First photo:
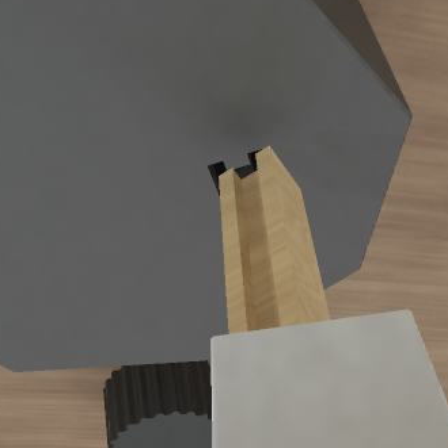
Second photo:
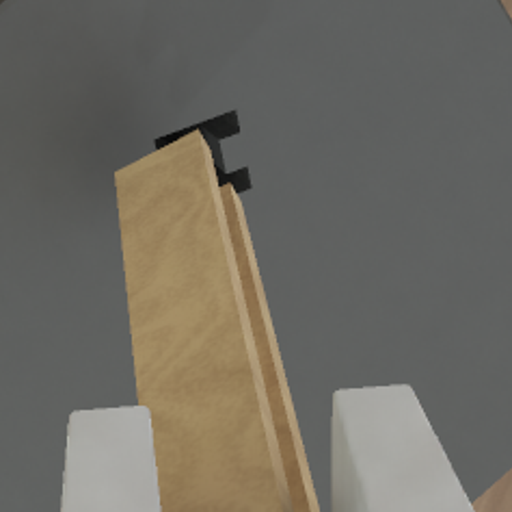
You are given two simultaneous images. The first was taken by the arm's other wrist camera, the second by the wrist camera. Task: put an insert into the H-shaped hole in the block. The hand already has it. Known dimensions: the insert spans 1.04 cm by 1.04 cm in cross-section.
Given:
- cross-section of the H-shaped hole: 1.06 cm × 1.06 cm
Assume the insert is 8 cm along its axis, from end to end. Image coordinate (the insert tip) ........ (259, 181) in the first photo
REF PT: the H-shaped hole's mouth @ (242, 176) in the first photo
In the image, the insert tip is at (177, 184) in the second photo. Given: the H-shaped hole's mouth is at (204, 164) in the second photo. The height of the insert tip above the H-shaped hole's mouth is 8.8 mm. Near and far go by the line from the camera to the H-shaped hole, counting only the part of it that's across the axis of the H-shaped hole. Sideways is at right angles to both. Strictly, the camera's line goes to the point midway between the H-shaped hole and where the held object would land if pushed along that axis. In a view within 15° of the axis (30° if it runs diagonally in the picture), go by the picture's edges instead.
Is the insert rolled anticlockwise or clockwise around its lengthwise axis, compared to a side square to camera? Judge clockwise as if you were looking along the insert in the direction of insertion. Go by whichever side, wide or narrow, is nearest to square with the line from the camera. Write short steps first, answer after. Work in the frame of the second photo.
Across its tip, its midline runs from (141, 203) to (214, 166)
Square to the camera, that would run from (137, 192) to (218, 177)
So it's rolled about 19° anticlockwise
So: anticlockwise
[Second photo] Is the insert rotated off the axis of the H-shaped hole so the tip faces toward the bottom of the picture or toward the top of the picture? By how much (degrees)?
up, 17°
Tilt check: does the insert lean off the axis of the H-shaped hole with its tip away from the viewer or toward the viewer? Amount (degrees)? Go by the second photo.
away, 8°
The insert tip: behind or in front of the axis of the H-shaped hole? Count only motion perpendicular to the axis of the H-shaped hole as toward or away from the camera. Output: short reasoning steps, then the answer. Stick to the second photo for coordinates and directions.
The second photo: tip at (177, 184), H-shaped hole at (204, 164)
The first photo: tip at (259, 181), H-shaped hole at (242, 176)
Let g be the gap along the axis, d the offset away from the second photo's camera, and s the offset downward in the second photo
s ≈ 3.7 mm
In the second photo it looks -0.7 mm out along the axis: 0.52 g + 0.85 d - 0.02 s = -0.7
In the first photo it looks 2.8 mm across the axis (right is positive): -0.81 d - 0.58 s = 2.8
Solving: g = 8.8 mm, d = -6.1 mm
So: in front
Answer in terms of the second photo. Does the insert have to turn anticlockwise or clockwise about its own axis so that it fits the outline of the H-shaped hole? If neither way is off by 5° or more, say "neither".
clockwise
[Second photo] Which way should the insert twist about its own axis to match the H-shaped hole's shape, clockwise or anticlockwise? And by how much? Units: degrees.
clockwise, 17°
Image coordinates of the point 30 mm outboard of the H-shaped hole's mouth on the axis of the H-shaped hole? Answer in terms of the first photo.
(273, 301)
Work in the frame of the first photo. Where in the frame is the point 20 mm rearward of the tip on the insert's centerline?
(268, 240)
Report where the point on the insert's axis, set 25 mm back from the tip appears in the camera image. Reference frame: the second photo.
(200, 308)
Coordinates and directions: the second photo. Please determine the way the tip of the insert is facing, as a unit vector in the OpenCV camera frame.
[-0.06, -0.45, 0.89]
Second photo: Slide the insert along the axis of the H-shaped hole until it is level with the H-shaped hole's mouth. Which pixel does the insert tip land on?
(149, 157)
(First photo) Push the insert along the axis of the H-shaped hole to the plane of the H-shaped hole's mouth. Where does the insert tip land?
(250, 147)
